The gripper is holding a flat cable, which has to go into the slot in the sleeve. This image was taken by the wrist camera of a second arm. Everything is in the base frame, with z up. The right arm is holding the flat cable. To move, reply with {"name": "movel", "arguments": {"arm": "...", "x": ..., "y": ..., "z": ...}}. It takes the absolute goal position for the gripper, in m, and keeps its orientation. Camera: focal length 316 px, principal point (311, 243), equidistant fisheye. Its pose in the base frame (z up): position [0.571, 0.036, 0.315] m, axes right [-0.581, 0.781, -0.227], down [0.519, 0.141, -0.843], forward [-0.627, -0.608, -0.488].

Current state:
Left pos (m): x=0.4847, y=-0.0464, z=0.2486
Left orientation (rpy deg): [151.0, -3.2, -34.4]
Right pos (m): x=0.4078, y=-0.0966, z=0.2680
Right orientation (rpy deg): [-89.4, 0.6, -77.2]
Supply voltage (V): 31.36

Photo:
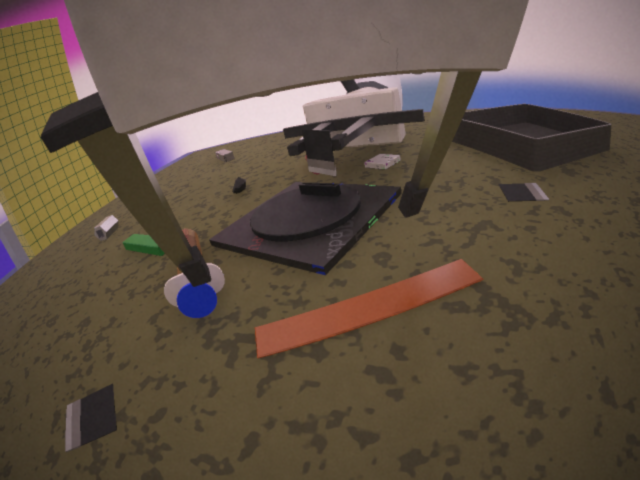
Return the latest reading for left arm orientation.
[151.0, -3.2, -34.4]
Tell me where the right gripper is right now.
x=0.4078, y=-0.0966, z=0.2680
